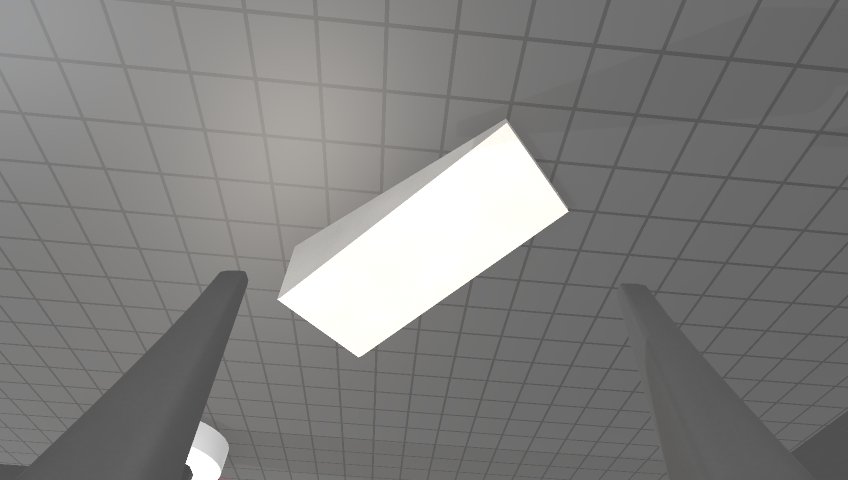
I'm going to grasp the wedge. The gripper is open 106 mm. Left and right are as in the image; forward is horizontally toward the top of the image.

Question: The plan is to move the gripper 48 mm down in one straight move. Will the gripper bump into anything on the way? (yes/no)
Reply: no

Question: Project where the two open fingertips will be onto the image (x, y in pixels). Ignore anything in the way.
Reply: [287, 179] and [583, 187]

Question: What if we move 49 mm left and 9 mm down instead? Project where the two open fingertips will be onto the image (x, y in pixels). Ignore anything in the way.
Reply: [96, 250] and [445, 261]

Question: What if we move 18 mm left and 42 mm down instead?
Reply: [234, 186] and [535, 195]

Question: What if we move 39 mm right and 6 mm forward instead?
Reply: [380, 264] and [767, 276]
